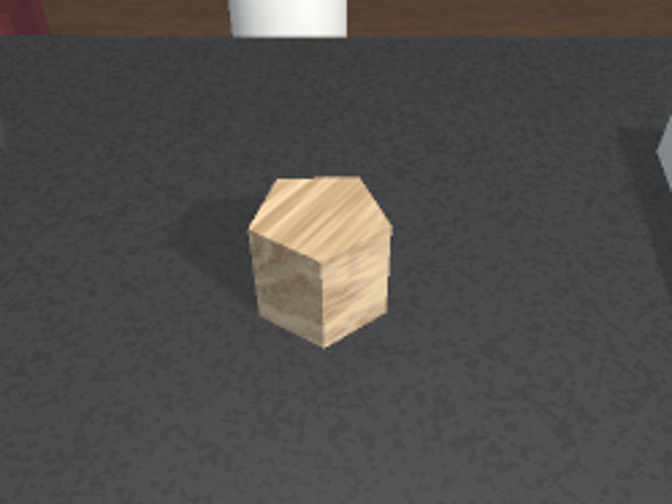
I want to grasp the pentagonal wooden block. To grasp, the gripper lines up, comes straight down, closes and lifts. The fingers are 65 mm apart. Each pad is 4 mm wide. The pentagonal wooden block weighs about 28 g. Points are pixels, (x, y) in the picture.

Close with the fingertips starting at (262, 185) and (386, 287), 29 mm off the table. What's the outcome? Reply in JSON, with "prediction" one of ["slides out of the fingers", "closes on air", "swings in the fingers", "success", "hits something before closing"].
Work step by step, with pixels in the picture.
Way in: clear.
The fingers overlap it by 8 mm from their tips.
Width at the pads: 41 mm
Once gripped, the pads press on it head-on.
Weight: about 28 g
Center of mass: (321, 259), 3 mm horizontally from the middle of where it's gripped
The pads can hold that.
Answer: {"prediction": "success"}
